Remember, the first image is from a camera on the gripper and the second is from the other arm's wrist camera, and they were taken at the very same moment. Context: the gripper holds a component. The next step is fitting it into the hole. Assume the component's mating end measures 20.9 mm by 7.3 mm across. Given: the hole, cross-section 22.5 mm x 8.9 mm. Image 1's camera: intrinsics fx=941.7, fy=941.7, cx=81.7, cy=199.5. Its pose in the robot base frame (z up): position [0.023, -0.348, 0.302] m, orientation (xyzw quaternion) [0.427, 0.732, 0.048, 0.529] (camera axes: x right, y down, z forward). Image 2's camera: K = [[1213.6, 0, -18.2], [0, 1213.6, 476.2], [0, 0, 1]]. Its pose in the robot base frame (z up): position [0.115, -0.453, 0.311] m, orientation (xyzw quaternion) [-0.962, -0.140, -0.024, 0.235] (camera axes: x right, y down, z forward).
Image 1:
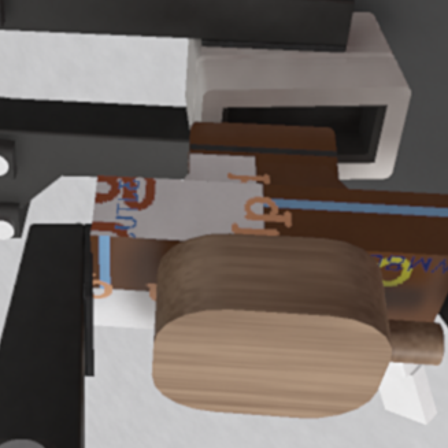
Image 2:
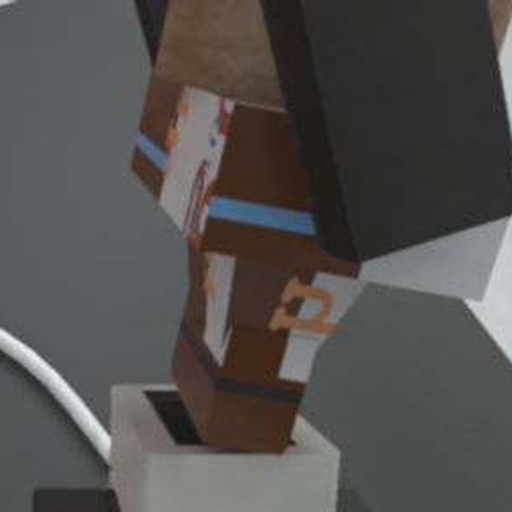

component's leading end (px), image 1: (259, 140)
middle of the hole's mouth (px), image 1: (300, 135)
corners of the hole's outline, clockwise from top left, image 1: (228, 112), (379, 110), (369, 158), (224, 160)
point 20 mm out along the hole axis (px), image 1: (326, 221)
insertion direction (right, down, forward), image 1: [0.00, -0.64, 0.77]
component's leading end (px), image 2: (221, 412)
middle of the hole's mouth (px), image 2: (212, 415)
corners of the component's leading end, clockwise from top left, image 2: (170, 375), (238, 387), (281, 455), (202, 442)
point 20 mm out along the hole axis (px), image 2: (223, 208)
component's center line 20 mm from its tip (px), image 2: (278, 198)
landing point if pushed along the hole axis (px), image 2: (220, 430)
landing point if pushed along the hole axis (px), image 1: (257, 134)

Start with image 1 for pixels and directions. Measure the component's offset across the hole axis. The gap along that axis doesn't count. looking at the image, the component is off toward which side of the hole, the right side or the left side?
the left side

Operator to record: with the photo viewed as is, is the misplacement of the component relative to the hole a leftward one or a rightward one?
Leftward

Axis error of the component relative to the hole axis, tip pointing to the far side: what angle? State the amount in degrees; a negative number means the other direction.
-8

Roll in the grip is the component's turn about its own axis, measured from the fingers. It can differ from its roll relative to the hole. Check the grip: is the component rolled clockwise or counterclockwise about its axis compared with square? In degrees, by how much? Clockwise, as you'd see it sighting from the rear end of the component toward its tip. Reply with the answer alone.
counterclockwise, 1°

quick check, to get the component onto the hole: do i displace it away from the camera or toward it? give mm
away from the camera, 2.5 mm

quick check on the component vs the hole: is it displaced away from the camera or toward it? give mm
toward the camera, 2.5 mm

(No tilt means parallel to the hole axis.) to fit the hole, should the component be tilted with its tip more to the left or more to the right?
left

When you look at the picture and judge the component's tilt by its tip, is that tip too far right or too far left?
The tip is too far right.
